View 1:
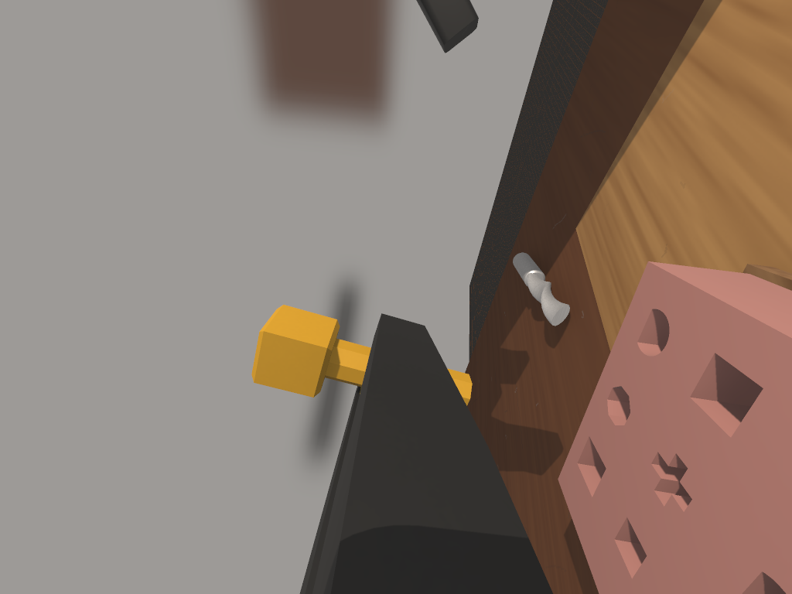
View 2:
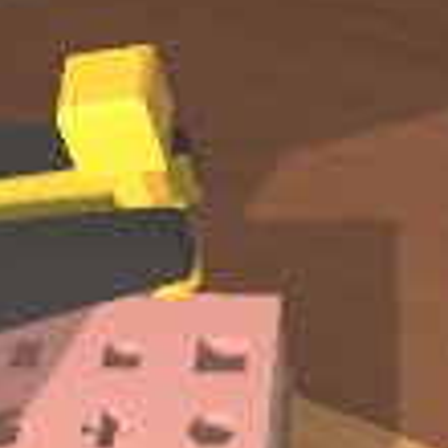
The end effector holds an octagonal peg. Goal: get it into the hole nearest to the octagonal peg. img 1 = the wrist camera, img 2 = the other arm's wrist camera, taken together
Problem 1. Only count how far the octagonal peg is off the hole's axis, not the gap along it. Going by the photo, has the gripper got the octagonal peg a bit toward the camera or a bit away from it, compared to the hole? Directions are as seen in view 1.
A bit toward the camera, 2.1 mm.
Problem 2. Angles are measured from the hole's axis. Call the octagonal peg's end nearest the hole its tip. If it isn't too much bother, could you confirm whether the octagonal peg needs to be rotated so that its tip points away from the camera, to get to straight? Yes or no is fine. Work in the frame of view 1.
No
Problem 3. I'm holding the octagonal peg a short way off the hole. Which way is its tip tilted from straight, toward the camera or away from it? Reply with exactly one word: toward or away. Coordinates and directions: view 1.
away
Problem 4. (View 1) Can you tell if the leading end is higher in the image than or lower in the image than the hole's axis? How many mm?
Lower, 2.4 mm
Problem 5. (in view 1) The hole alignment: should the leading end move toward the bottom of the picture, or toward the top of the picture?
Up
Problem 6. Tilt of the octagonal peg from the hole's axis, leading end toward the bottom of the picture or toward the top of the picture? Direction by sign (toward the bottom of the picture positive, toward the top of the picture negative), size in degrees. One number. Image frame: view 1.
6
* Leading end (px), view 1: (463, 393)
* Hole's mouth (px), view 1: (618, 405)
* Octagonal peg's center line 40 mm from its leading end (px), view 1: (287, 346)
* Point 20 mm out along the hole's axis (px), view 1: (528, 392)
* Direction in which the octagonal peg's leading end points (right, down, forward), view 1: [0.95, 0.28, 0.12]
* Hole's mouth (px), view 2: (212, 429)
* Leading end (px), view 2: (176, 277)
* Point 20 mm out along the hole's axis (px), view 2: (203, 347)
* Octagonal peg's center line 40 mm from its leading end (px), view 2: (112, 101)
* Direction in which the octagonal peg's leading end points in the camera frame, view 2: [0.12, 0.44, 0.89]
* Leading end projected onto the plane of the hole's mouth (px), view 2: (195, 426)
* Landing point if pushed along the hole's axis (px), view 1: (623, 417)
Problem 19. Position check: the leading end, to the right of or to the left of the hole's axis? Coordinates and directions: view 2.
Left
